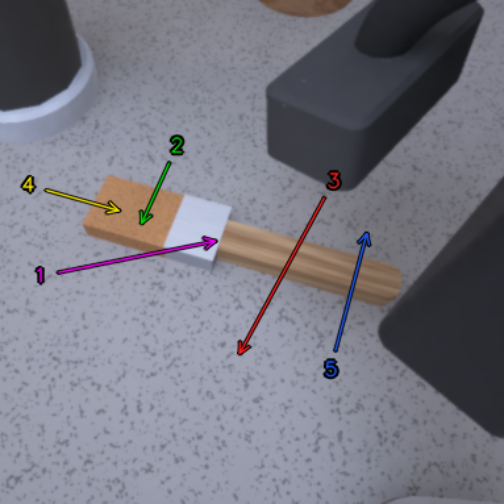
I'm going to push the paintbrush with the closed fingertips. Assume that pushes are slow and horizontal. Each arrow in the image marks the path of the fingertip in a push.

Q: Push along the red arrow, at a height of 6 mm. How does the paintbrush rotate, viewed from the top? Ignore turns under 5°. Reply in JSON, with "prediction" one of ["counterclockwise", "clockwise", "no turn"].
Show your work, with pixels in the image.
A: The push goes from [324, 197] to [239, 353].
In the image, it goes mostly down.
The center of mass is at [221, 239].
The push's line passes right of the center of mass.
Pushing down, right of the center of mass, turns it clockwise.
Answer: {"prediction": "clockwise"}
